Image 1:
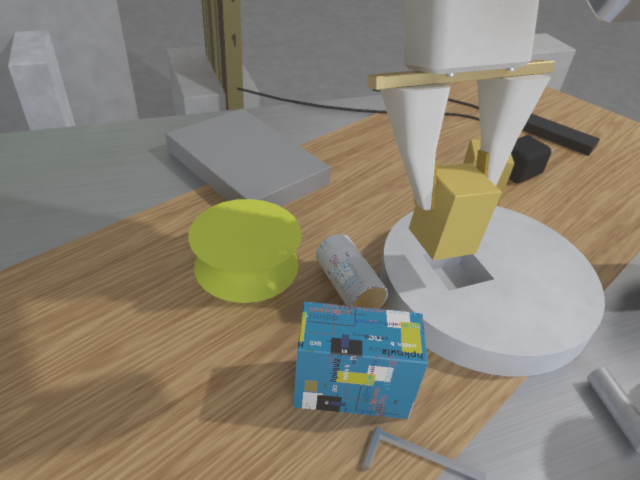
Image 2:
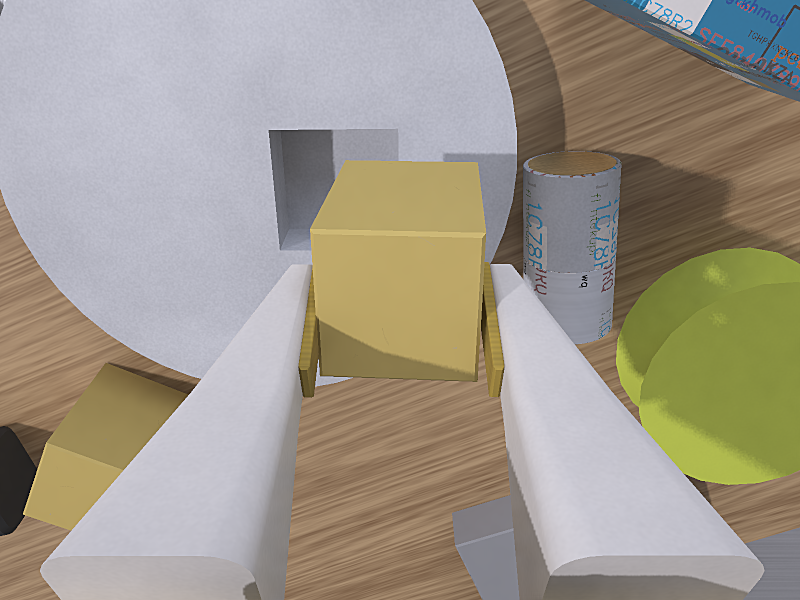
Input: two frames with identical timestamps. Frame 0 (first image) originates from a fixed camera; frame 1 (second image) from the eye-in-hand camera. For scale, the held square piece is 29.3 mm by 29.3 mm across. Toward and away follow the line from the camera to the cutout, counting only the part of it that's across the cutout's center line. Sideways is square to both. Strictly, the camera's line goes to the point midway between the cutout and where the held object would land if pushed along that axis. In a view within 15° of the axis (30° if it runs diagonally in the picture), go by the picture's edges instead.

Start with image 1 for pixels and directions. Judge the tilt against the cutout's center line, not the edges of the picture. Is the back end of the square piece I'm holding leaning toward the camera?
No.
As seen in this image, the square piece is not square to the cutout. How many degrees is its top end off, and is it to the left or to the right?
2.3 degrees, to the right
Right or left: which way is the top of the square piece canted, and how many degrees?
Right, 2.3 degrees
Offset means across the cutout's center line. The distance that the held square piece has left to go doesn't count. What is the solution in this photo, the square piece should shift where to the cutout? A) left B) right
B
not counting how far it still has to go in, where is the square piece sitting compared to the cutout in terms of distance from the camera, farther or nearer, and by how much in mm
nearer, 13.9 mm
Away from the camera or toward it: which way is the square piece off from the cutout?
toward
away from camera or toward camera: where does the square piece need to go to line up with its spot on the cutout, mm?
away from camera, 13.9 mm
